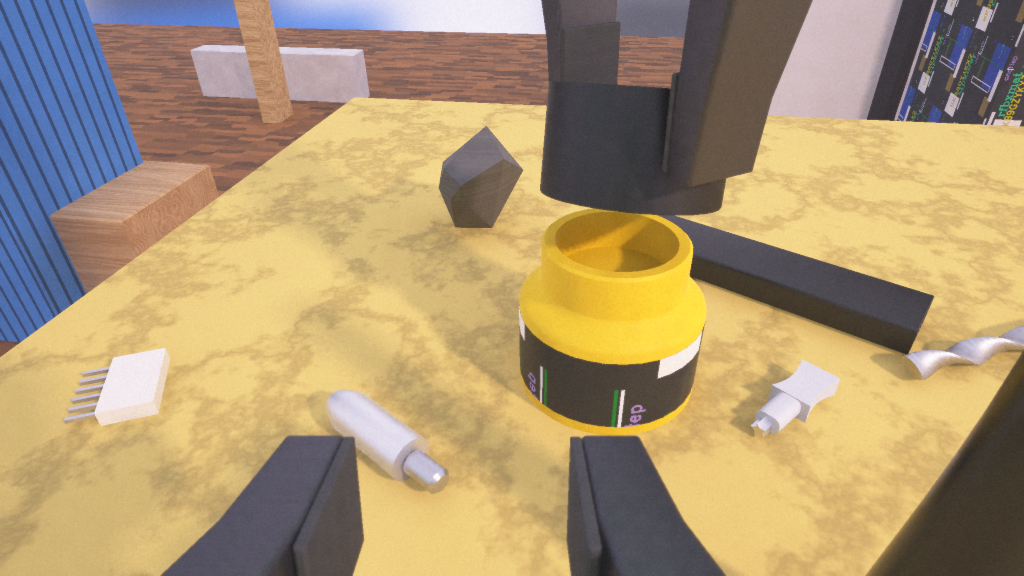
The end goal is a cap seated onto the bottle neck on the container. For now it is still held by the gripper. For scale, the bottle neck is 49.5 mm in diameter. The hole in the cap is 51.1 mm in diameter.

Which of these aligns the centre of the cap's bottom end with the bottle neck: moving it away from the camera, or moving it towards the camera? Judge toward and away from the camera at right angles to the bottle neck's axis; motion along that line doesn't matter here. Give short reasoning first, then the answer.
Leading end at [628, 197], bottle neck at [616, 239]
Gap along the axis ≈ 18.0 mm
Pushed straight on, it lands at [623, 248]
Its miss has a component of 8.8 px towards the camera
Scale that way ≈ 1.51 px/mm
Offset = 8.8 / 1.51 = 5.8 mm
So: away
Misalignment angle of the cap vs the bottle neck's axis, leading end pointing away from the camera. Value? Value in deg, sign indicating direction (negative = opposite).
-16
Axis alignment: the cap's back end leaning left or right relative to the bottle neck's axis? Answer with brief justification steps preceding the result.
Leading end at [628, 197]
30 mm back along its center line: [641, 94]
If it were straight, that would be at [637, 99]
The difference has a component of 3.5 px right
At about 3.57 px/mm, that's 3.5 / 3.57 = 1.0 mm
Its back end leans asin(1.0 / 30) = 2° that way, so its leading end points left
So: right
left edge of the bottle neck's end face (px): [545, 234]
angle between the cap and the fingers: 17°
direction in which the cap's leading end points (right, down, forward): [-0.07, 0.95, 0.30]
